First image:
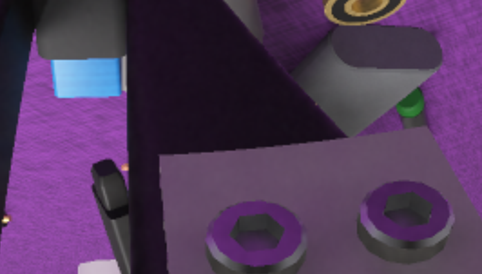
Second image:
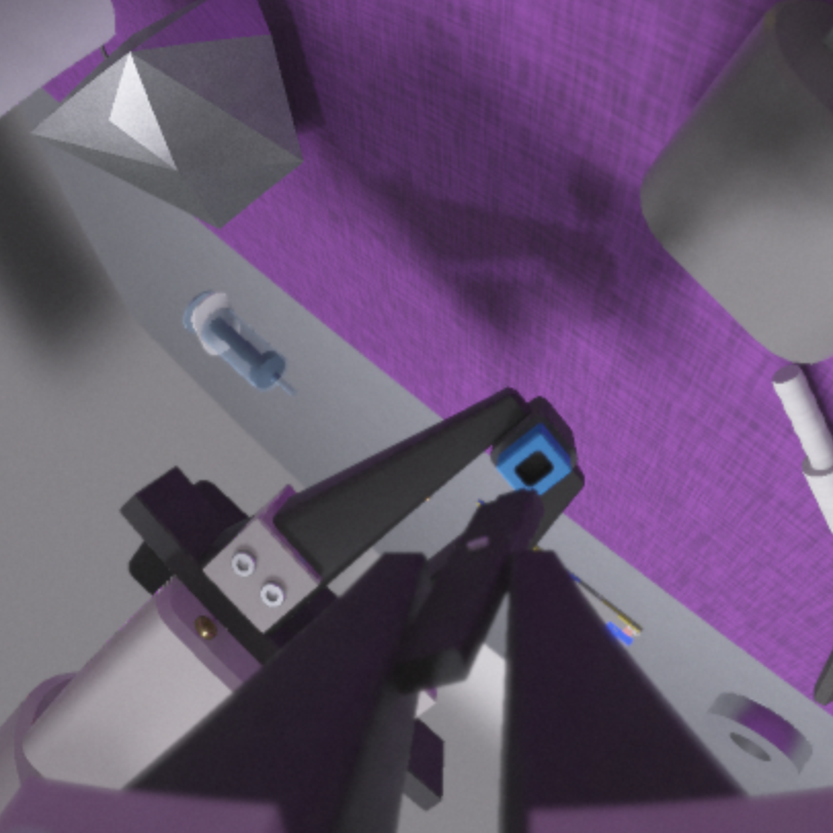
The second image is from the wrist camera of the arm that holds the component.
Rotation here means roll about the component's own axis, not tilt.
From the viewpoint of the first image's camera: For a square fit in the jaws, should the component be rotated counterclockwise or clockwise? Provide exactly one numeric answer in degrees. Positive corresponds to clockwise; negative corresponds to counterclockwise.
-18
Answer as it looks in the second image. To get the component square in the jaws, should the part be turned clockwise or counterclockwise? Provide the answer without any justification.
Clockwise
